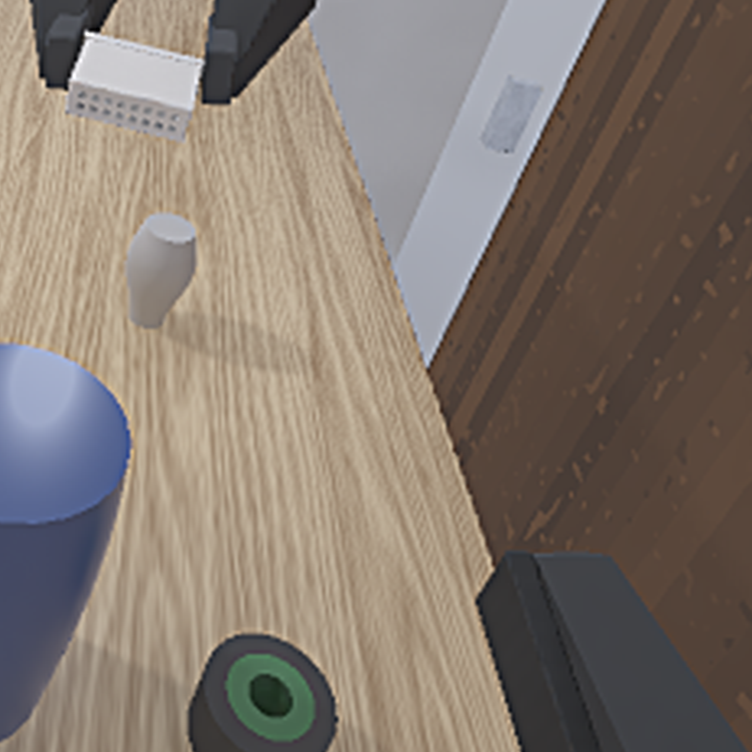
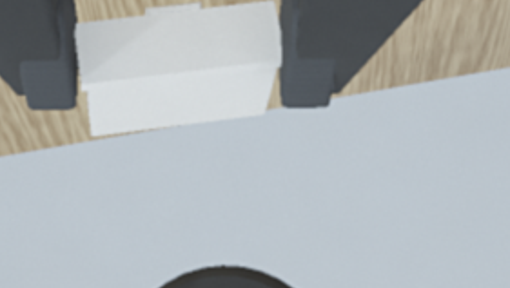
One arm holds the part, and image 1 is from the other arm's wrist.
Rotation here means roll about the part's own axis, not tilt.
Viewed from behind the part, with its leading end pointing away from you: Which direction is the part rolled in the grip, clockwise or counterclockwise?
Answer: Counterclockwise
